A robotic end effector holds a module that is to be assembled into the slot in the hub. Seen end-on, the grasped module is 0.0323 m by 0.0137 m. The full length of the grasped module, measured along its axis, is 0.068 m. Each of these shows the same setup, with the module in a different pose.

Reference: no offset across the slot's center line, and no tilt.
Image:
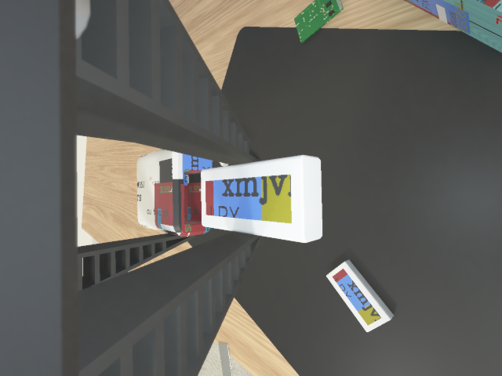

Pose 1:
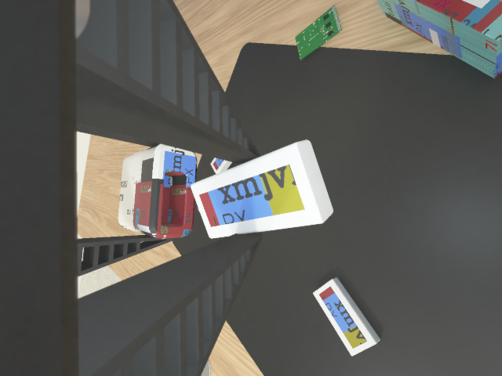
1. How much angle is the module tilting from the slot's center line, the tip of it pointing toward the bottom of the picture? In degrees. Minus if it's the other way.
12

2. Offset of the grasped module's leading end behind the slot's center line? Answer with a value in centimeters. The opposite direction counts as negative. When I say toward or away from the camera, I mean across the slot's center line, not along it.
0.87

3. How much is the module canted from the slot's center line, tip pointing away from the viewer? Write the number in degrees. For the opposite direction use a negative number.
-4

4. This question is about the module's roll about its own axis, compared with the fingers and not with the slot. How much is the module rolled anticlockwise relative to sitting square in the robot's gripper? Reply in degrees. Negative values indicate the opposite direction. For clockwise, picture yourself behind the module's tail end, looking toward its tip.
15

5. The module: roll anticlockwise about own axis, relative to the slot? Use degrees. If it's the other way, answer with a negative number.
21

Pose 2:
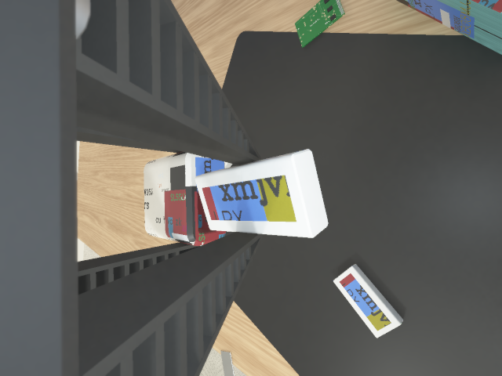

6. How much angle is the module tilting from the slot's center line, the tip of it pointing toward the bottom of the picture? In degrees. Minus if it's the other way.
2

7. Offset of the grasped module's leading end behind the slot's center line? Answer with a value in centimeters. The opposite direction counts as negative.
-0.31

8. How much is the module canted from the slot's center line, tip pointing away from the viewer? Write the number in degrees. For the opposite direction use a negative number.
2

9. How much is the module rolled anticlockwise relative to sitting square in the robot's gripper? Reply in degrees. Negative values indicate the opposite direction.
16

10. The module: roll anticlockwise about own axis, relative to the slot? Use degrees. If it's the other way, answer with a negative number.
16

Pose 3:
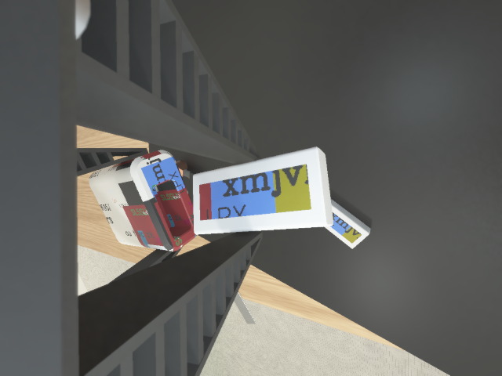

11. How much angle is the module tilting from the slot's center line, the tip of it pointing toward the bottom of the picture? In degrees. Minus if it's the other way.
4

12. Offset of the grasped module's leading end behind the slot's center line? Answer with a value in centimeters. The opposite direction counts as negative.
0.35

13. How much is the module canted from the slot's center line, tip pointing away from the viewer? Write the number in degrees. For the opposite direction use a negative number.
-9

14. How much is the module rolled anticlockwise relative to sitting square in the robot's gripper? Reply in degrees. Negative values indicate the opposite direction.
-7

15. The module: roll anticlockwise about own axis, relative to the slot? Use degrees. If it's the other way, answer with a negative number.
-29
